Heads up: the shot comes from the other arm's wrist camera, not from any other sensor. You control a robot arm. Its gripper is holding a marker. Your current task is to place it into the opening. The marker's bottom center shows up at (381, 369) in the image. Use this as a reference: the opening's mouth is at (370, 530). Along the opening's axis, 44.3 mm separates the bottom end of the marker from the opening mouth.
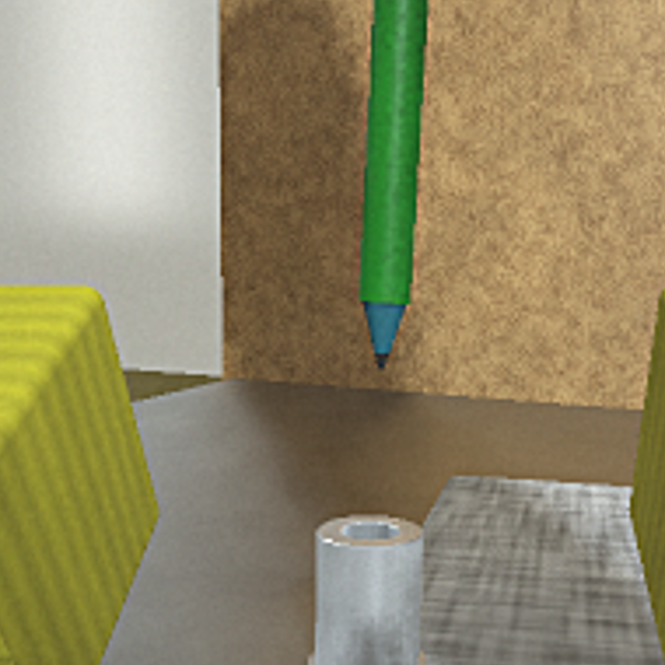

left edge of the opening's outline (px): (341, 530)
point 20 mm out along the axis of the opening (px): (372, 459)
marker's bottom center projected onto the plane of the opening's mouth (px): (377, 529)
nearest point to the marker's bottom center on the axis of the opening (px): (374, 369)
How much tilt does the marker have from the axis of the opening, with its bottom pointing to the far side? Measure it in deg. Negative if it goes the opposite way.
-0.7
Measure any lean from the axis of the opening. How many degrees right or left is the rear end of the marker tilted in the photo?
1.7° right.
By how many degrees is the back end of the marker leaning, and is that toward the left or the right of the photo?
1.7°, toward the right.
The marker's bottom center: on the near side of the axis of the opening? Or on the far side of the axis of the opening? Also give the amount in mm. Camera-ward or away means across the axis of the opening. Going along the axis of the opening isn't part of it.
Hard to tell from this view: somewhere between 6.0 mm to the near side and 8.0 mm to the far side. I'd look again from closer, or from another side.
